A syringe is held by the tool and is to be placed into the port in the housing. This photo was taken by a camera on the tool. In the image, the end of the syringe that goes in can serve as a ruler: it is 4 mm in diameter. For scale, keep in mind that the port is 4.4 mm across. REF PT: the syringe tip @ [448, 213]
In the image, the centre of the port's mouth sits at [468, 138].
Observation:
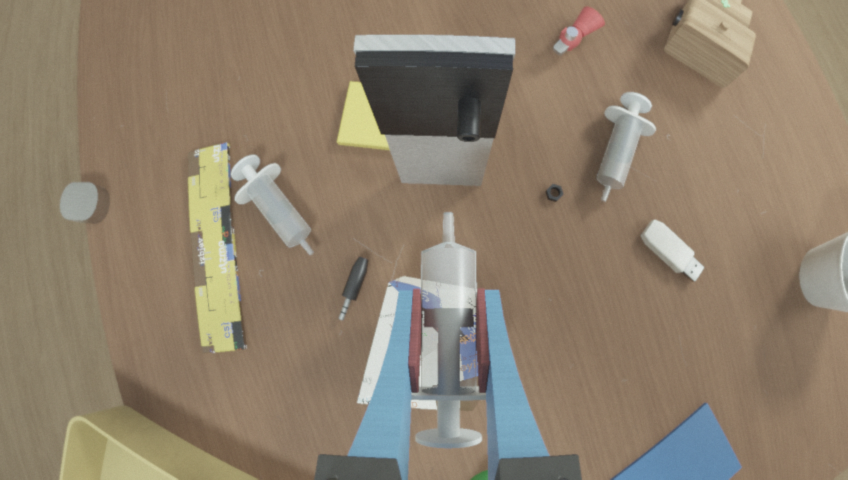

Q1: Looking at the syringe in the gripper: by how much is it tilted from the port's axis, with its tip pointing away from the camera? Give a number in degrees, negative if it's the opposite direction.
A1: 1
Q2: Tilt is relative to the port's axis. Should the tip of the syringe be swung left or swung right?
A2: It should be swung right.
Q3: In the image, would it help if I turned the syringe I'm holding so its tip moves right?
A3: Yes
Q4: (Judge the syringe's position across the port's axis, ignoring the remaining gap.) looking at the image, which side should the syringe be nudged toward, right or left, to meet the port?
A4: right
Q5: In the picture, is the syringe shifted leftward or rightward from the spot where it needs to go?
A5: It's shifted leftward.
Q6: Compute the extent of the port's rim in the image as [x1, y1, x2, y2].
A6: [462, 136, 475, 140]
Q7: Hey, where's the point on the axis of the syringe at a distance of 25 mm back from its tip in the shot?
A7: [448, 289]
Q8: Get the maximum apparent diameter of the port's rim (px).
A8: 13
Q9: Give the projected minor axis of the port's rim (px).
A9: 4
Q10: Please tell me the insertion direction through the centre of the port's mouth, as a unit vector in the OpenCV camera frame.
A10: [0.05, -0.99, 0.14]
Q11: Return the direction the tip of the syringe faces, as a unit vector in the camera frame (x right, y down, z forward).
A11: [0.00, -0.99, 0.16]
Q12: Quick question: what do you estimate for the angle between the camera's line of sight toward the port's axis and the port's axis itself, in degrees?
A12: 70
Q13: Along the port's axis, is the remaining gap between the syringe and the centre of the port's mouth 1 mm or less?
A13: no
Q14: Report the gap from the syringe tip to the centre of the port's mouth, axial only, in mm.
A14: 25.7
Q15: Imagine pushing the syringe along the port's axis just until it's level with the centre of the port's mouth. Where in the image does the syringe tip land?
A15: [451, 140]
